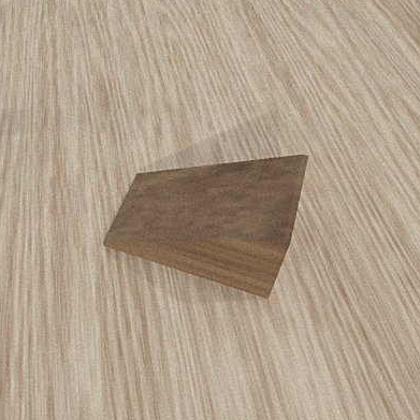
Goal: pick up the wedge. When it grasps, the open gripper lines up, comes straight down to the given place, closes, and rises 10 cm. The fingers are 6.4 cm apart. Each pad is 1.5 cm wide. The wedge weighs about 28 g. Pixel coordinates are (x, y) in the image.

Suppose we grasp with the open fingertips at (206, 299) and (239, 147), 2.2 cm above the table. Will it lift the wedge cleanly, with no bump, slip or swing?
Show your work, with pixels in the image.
Way in: clear.
The fingers overlap it by 0.9 cm from their tips.
Width at the pads: 3.6 cm
Once gripped, the pads press on it about 5° from head-on.
Weight: about 28 g
Center of mass: (221, 220), 0.2 cm horizontally from the middle of where it's gripped
The pads can hold that.
Answer: Yes
